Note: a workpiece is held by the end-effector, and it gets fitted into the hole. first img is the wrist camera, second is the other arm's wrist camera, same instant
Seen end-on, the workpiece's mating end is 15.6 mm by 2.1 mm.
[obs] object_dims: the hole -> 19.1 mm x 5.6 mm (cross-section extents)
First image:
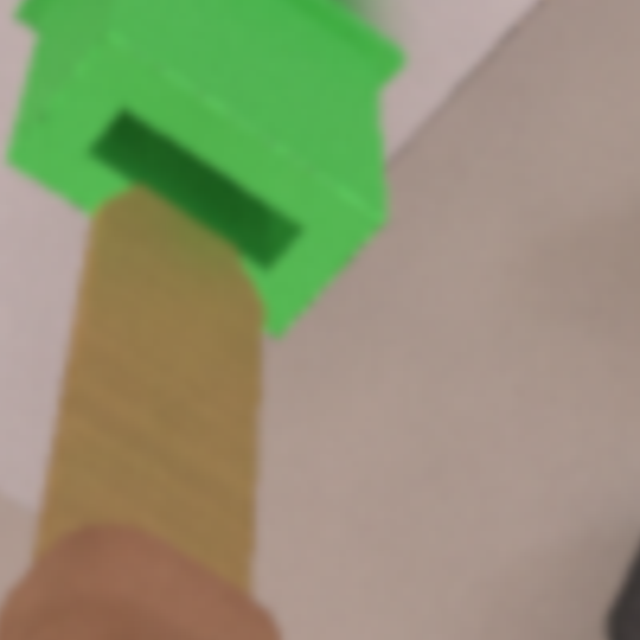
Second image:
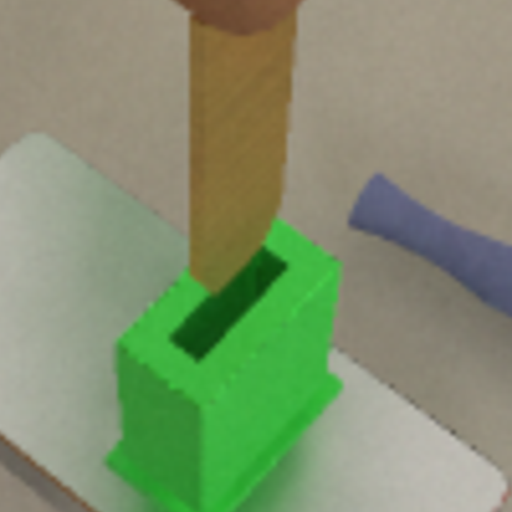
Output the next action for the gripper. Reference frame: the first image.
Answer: It's lined up and straight, so guide it straight in.
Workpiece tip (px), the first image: (182, 220)
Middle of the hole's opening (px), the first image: (196, 190)
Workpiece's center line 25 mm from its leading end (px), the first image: (168, 356)
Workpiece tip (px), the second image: (235, 269)
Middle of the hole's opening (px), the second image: (229, 301)
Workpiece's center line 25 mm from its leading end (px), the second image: (239, 167)
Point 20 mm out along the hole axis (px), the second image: (232, 226)
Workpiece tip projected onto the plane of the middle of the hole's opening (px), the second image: (234, 296)
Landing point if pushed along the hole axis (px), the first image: (186, 184)
